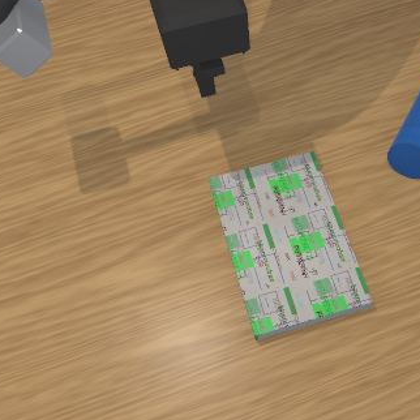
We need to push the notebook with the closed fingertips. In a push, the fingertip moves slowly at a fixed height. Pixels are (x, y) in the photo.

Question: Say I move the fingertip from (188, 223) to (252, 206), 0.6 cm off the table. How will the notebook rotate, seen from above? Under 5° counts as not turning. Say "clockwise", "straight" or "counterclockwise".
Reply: clockwise
